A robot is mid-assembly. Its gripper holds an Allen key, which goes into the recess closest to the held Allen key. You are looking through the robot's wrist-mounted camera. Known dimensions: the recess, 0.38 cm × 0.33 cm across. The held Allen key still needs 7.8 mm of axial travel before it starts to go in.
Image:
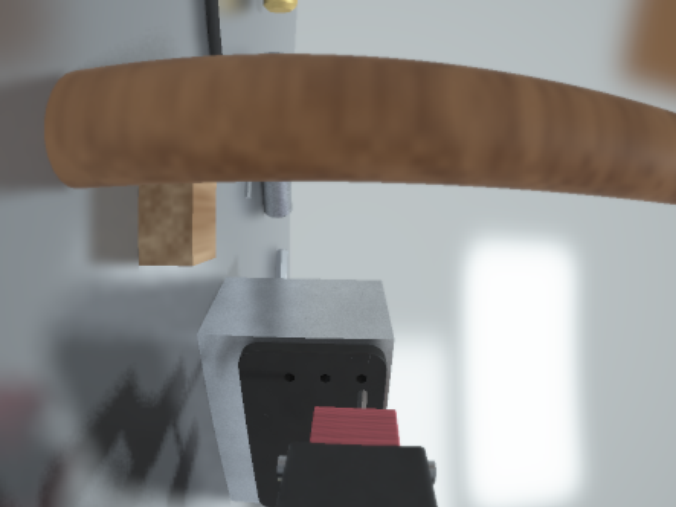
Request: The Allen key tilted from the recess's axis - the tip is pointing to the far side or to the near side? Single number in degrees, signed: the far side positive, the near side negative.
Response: 4.2
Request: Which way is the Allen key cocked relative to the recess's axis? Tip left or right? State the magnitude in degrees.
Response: 5.3° right
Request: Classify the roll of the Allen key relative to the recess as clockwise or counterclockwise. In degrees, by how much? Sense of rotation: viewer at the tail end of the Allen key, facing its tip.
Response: Hard to tell from this view: probably between 41.0° clockwise and 5.0° counterclockwise. A closer look or another angle would help.
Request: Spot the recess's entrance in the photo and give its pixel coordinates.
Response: (361, 378)
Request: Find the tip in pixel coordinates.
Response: (362, 393)
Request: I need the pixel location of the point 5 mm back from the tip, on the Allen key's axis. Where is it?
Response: (361, 403)
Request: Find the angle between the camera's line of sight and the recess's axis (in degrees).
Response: 38.0
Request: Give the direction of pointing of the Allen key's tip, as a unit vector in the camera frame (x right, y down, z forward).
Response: [0.06, -0.36, 0.93]
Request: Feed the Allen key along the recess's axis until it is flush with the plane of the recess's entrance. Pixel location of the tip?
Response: (361, 377)
